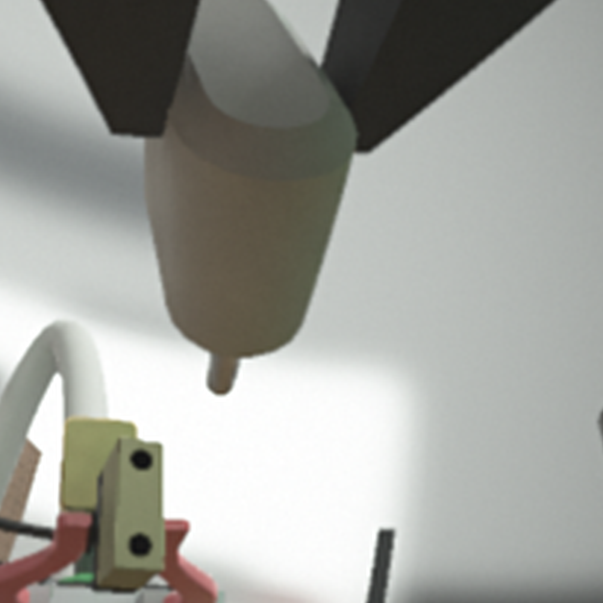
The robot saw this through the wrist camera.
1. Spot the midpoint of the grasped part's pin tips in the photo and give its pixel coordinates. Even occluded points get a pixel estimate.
(208, 328)
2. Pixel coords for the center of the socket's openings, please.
(141, 501)
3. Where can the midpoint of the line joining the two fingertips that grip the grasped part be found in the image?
(238, 129)
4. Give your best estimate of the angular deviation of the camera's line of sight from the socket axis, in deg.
25°
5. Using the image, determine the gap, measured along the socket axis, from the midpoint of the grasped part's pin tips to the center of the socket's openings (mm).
52 mm
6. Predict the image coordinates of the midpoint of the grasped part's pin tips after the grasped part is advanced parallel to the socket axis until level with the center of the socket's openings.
(127, 468)
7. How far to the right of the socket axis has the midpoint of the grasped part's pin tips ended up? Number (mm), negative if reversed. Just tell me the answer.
-2
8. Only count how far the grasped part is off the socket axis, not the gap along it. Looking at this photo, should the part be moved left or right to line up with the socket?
It should be moved right.
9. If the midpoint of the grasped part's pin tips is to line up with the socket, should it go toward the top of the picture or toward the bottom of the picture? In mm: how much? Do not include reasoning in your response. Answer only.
Down, 7 mm
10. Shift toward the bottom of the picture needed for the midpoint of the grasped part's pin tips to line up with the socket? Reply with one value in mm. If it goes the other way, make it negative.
7
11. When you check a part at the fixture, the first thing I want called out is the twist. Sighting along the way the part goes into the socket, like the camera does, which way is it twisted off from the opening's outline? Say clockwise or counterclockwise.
counterclockwise
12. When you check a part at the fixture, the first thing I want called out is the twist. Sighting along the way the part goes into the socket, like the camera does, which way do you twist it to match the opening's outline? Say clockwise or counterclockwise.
clockwise
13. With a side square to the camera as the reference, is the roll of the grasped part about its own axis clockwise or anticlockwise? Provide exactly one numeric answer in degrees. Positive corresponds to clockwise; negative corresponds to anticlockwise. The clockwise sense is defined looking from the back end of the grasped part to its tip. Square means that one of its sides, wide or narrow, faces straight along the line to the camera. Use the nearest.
-18
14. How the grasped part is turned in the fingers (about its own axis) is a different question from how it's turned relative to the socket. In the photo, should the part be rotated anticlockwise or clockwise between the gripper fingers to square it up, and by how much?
It should be rotated 2° anticlockwise between the fingers.
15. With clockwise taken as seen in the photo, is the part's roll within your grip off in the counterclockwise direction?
No
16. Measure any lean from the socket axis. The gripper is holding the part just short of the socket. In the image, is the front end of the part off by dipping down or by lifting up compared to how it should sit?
down
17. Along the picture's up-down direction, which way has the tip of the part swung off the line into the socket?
Downward
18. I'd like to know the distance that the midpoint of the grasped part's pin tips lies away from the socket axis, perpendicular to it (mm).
8 mm
